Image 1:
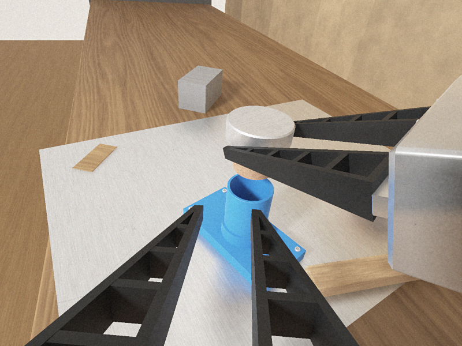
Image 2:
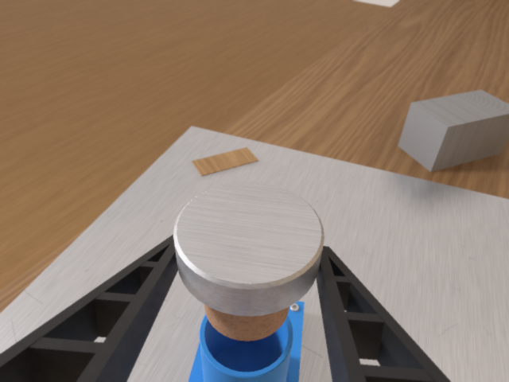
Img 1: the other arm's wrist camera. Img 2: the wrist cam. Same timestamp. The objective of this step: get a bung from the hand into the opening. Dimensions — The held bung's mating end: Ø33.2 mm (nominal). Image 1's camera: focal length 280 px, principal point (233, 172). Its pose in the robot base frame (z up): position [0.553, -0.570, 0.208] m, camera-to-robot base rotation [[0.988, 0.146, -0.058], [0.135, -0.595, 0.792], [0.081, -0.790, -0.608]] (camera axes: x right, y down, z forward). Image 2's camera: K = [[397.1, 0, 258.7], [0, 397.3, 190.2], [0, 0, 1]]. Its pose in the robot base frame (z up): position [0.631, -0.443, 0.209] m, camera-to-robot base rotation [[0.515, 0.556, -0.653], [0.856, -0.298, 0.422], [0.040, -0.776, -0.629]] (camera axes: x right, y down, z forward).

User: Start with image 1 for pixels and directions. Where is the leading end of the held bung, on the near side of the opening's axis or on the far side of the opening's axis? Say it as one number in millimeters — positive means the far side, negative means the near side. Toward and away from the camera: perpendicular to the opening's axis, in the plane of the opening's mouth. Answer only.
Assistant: -0.3
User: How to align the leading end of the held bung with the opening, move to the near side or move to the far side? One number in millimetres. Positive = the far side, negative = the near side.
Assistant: 0.3
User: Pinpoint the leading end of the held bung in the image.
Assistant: (253, 166)
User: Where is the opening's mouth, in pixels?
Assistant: (250, 186)
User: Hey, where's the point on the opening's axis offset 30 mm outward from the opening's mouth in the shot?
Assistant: (255, 155)
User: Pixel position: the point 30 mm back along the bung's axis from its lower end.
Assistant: (259, 132)
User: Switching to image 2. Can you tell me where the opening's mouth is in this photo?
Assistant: (246, 330)
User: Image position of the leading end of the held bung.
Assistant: (247, 301)
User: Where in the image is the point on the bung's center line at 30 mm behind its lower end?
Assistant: (248, 246)
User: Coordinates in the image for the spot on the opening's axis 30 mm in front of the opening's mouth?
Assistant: (248, 284)
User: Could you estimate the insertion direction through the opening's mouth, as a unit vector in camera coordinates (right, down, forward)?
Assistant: [-0.04, 0.78, 0.63]
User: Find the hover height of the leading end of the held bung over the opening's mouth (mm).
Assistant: 19.8 mm
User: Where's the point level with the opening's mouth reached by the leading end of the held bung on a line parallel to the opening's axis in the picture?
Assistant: (245, 331)
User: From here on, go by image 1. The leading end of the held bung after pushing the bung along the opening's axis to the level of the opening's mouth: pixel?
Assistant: (250, 186)
